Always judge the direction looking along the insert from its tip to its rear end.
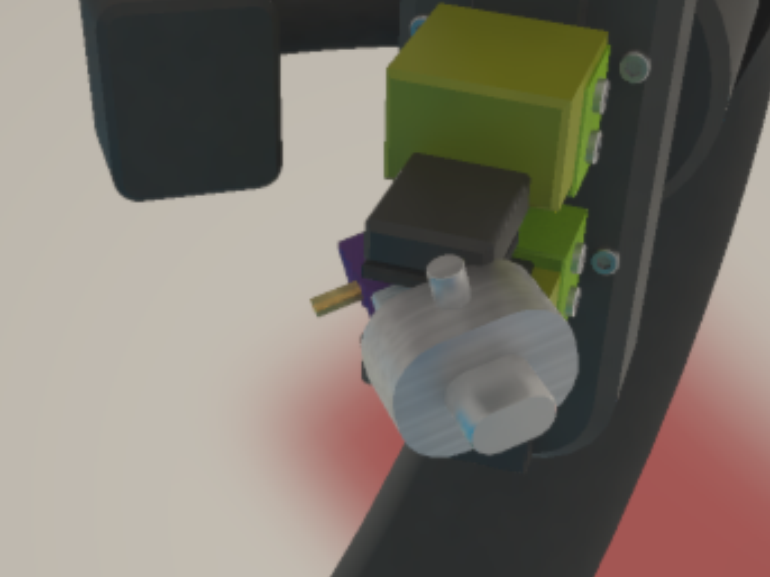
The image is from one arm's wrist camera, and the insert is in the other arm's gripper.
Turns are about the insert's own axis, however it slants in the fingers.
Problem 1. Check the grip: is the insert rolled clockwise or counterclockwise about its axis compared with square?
counterclockwise
